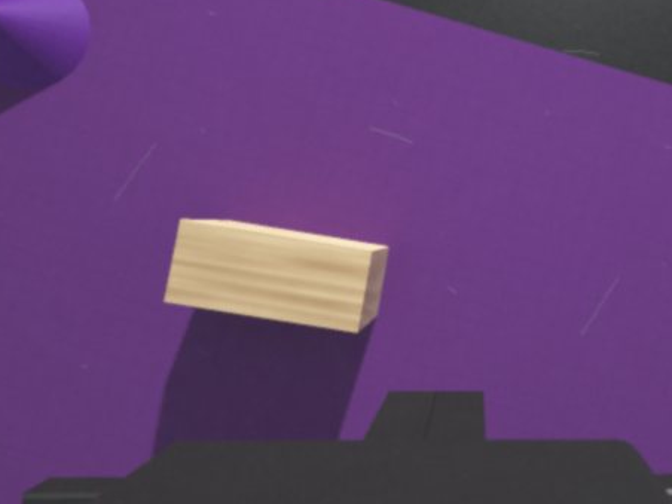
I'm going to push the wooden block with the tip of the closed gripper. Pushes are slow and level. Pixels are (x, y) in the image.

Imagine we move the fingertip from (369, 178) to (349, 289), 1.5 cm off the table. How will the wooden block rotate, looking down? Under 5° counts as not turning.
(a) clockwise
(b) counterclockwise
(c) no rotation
a
